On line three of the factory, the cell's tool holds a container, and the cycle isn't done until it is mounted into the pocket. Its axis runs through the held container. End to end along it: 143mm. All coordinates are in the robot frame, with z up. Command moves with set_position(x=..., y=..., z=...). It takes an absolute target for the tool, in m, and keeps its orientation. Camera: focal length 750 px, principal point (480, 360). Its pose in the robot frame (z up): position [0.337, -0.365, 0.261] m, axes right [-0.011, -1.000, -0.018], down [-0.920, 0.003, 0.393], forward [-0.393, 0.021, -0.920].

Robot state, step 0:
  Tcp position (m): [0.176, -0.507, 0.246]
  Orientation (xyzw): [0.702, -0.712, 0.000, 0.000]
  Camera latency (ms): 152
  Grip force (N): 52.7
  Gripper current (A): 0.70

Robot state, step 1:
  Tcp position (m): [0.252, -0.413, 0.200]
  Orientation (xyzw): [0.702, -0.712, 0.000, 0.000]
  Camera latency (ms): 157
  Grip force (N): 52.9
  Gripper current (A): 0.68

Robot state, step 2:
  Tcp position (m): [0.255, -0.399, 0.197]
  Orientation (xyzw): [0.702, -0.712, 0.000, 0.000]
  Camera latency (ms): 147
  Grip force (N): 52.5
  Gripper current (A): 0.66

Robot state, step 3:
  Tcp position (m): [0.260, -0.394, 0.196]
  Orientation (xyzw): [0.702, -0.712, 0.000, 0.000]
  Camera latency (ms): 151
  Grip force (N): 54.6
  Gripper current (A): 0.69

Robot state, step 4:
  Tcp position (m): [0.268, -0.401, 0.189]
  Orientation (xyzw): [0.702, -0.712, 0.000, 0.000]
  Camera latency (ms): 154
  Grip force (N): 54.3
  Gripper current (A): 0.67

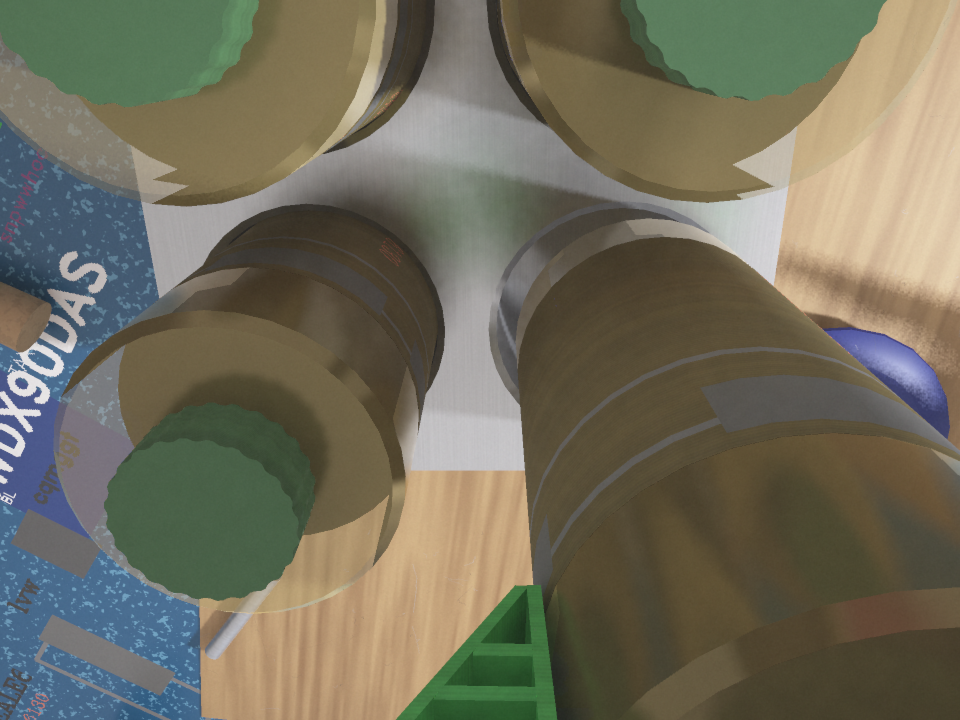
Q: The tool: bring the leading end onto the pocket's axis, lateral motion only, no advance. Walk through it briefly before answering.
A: Now at [0.268, -0.401, 0.189]
Move by [0.000, 0.004, 0.000]
x: 0.268 + 0.000 = 0.268
y: -0.401 + 0.004 = -0.397
z: 0.189 + 0.000 = 0.189
Final answer: set_position(x=0.268, y=-0.397, z=0.189)

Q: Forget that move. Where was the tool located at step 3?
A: [0.260, -0.394, 0.196]

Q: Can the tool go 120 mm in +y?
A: set_position(x=0.268, y=-0.281, z=0.189)
